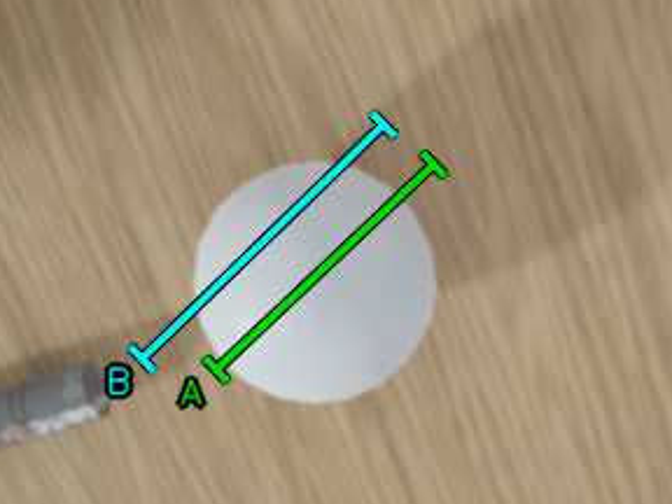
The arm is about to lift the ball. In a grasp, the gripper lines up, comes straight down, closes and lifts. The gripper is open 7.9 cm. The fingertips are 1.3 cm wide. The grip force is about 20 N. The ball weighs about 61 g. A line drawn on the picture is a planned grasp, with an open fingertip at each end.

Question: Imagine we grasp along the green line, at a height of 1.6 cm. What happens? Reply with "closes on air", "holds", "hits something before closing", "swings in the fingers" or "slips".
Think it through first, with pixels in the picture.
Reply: Open fingertips: [216, 369] and [433, 164]
Way in: clear.
The fingers overlap it by 4.2 cm from their tips.
Width at the pads: 5.7 cm
Once gripped, the pads press on it head-on.
Weight: about 61 g
Center of mass: [316, 282], 0.0 cm horizontally from the middle of where it's gripped
The pads can hold that.
Answer: holds
